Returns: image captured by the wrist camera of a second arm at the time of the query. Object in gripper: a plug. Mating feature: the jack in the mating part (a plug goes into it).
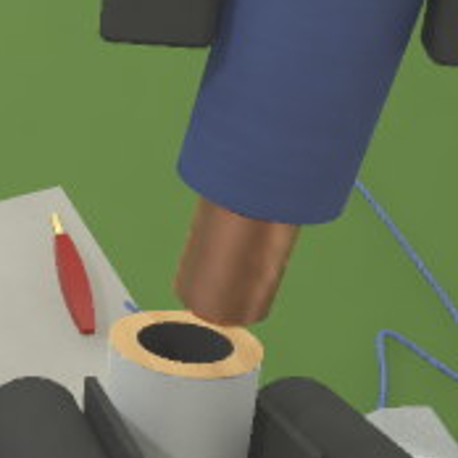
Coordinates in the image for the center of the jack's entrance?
[184, 342]
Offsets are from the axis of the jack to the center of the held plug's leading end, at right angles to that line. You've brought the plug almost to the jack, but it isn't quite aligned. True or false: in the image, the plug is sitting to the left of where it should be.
False
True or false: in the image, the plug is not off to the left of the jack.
True
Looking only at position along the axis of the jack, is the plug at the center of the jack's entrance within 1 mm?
No
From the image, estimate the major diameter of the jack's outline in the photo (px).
98 px
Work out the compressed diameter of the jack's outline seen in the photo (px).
40 px
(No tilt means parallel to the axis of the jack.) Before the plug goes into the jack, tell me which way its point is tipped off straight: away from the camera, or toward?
Away
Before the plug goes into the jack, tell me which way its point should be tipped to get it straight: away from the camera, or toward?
Toward
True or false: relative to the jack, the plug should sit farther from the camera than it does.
True
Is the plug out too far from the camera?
No
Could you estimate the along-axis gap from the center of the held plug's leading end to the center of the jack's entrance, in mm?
6.5 mm
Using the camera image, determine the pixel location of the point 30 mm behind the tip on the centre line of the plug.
[313, 20]
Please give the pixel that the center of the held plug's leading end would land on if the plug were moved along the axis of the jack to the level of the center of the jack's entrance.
[209, 366]
